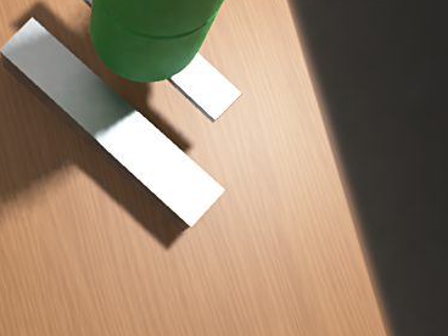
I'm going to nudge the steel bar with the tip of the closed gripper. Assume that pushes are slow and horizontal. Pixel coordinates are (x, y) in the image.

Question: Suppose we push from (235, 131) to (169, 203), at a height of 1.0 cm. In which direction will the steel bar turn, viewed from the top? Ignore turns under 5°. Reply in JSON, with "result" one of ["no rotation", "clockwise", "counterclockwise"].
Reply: {"result": "clockwise"}
